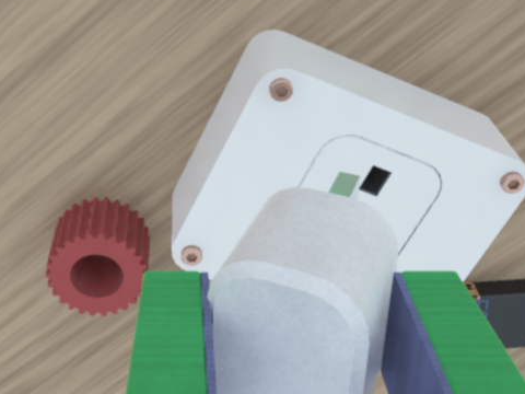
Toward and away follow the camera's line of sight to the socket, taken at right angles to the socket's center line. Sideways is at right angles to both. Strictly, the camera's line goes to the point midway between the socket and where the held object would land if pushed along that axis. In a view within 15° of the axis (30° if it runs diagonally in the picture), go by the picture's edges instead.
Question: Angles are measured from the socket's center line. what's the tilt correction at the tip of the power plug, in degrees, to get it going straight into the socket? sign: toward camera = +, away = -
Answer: +12°

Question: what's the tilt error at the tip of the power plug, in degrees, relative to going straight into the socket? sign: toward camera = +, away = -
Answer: -12°

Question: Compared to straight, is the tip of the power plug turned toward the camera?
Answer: No

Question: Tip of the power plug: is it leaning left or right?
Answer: Right.

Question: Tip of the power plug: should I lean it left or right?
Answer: Left.

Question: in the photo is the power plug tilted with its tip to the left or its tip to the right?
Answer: right

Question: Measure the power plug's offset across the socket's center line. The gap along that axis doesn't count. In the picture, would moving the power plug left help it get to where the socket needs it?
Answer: No

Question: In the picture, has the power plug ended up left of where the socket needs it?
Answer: Yes

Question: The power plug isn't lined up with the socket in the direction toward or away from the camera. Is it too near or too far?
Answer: Too near

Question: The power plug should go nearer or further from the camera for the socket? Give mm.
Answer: Further, 20.6 mm.

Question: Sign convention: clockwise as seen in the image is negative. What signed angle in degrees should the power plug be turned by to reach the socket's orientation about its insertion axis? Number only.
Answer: -23

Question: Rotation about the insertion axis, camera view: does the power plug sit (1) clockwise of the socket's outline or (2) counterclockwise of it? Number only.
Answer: 2

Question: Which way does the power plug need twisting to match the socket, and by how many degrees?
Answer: Clockwise, 23°
